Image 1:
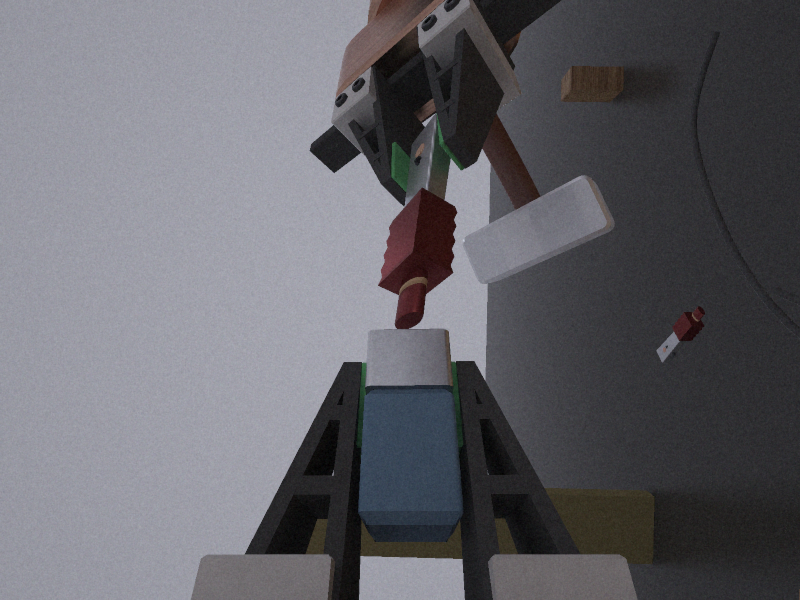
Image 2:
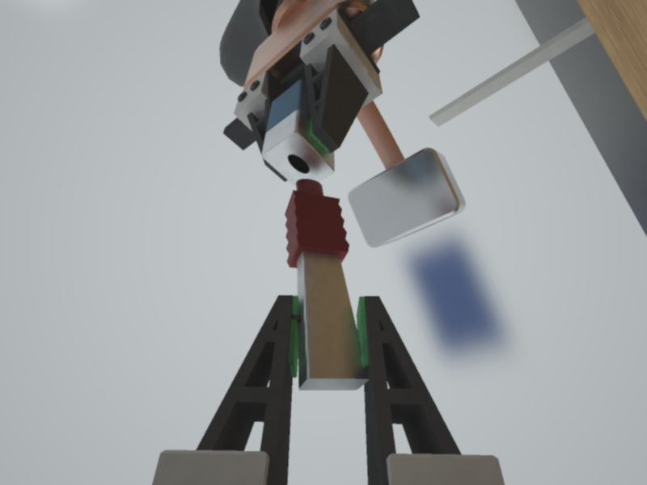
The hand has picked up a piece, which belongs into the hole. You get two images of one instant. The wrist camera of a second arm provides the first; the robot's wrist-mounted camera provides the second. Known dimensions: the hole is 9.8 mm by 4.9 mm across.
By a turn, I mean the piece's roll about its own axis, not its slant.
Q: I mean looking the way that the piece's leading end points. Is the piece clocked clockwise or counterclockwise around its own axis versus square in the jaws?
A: Clockwise
